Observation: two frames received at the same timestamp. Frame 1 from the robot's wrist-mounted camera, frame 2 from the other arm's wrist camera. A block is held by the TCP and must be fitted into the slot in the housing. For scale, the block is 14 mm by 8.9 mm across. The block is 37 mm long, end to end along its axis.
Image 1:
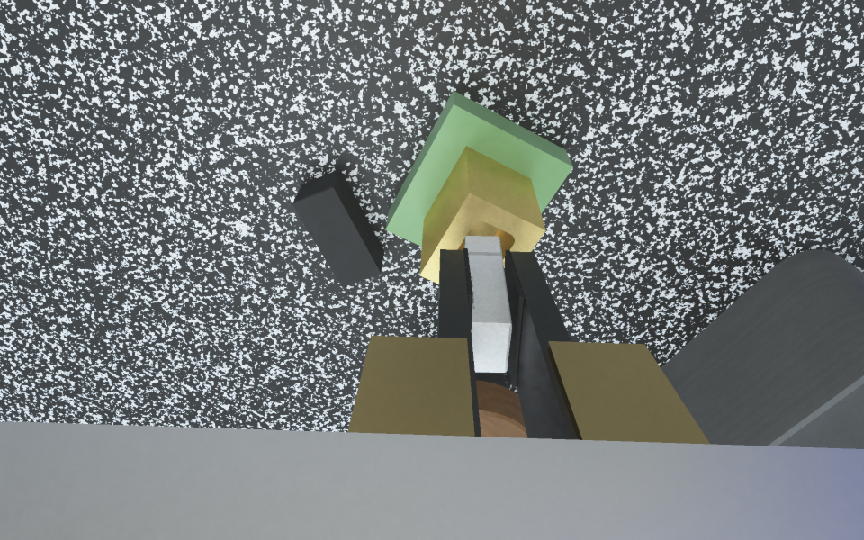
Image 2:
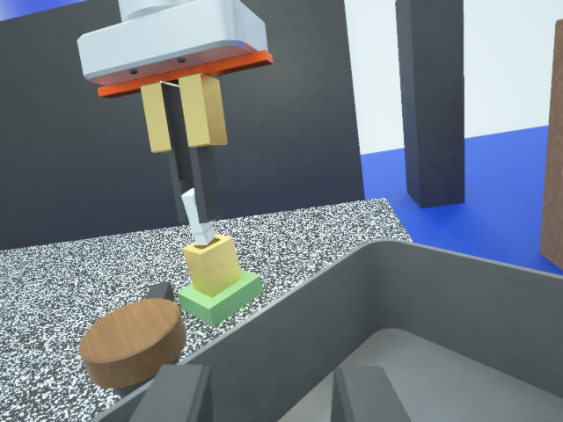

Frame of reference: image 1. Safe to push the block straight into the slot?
Not yet. Twist the block 26° clockwise, as seen from its tail end. Then guide it straight in.
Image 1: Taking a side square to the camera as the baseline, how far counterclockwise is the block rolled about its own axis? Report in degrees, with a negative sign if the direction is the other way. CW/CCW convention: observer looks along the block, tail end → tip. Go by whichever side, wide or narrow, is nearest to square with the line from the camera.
-8
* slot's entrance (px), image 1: [481, 253]
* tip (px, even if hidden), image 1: [480, 257]
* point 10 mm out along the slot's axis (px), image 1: [483, 273]
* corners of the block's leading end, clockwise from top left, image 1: [467, 236], [497, 237], [493, 277], [465, 277]
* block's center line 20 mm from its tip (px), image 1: [484, 302]
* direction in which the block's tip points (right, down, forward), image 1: [0.02, -0.55, 0.83]
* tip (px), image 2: [206, 241]
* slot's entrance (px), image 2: [207, 242]
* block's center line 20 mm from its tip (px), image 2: [198, 214]
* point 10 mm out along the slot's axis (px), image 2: [203, 229]
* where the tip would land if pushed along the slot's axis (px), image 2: [207, 243]
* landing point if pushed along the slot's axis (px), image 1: [480, 254]
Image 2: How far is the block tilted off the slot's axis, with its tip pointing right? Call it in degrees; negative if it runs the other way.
+1
